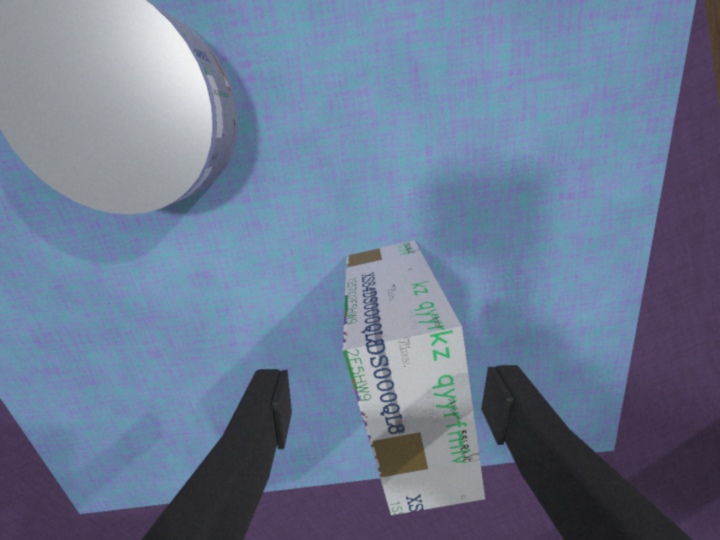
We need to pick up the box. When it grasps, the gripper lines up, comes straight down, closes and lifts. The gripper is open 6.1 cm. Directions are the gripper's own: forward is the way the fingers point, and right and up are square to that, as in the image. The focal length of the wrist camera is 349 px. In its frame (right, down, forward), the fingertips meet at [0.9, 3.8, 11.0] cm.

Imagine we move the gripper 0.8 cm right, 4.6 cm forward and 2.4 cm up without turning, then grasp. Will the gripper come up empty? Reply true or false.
true

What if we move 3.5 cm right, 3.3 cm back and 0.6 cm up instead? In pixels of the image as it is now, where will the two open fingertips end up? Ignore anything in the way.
[422, 470] and [694, 464]

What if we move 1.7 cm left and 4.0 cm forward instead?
[266, 325] and [411, 323]

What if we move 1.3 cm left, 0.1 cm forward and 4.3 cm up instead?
[230, 261] and [457, 258]

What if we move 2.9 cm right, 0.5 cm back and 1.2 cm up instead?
[384, 368] and [595, 364]

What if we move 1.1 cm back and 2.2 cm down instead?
[289, 473] and [486, 469]

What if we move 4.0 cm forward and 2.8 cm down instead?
[309, 378] and [445, 375]
